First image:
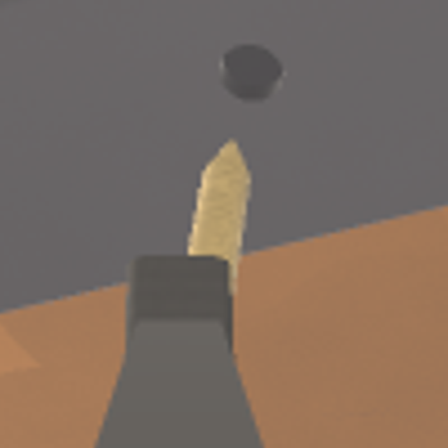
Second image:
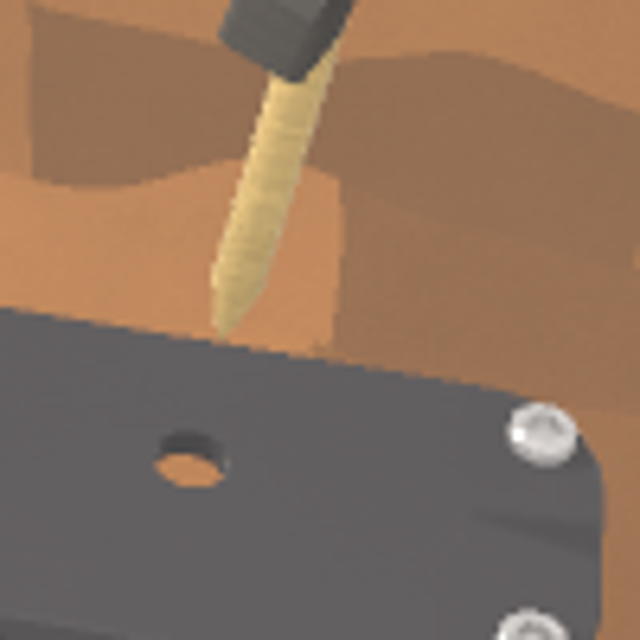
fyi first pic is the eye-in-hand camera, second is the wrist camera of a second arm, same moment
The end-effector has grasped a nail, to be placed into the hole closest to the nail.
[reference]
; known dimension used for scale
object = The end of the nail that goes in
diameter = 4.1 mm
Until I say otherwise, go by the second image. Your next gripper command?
Tilt the nail's tail end 4° left, pivoting on its tip. Then push it straight in.
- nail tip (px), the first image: (232, 143)
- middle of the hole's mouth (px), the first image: (251, 73)
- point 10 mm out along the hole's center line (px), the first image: (236, 128)
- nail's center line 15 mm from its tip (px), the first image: (217, 234)
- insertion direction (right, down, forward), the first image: [0.16, -0.43, 0.89]
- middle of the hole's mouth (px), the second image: (191, 459)
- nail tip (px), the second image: (220, 337)
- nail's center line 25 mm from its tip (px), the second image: (292, 103)
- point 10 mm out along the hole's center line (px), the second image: (208, 374)
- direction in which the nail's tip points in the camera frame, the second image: [-0.15, 0.69, 0.70]
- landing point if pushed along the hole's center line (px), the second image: (196, 454)
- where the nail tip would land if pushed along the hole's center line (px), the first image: (252, 66)
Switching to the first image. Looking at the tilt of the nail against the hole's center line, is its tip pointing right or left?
left
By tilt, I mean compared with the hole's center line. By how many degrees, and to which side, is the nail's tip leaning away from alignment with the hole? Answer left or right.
3 degrees, left
